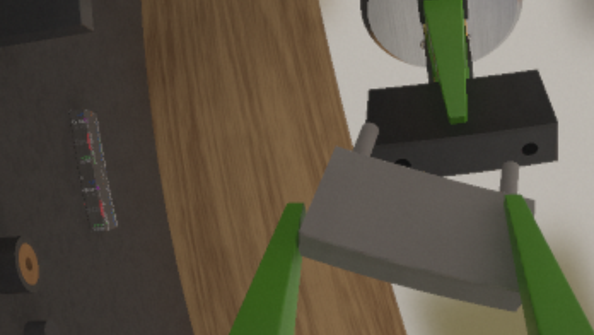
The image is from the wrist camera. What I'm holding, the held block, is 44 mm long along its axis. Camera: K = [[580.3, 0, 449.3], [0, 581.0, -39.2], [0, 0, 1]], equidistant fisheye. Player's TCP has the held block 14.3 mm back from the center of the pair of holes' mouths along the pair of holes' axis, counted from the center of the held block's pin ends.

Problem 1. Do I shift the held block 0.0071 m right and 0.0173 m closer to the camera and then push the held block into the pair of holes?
Not yet. That move goes the wrong way. Swing the held block's back end 13° right and 4° closer to the camera, pivoting on its leading end. Twist it 19° counterclockwise, as seen from its back end. Move the held block 0.0071 m right and 0.0173 m farther from the camera. Then push it straight in.
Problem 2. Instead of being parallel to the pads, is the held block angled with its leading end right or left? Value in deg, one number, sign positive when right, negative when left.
13
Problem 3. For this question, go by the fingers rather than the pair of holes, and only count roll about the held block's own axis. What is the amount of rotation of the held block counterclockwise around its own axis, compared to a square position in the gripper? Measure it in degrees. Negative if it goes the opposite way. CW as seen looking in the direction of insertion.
-13
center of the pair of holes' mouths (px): (466, 158)
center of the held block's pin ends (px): (440, 147)
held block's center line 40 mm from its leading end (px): (413, 264)
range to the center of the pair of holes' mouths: 18.5 cm
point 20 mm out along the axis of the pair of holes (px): (473, 202)
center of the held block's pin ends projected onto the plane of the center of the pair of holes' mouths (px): (438, 117)
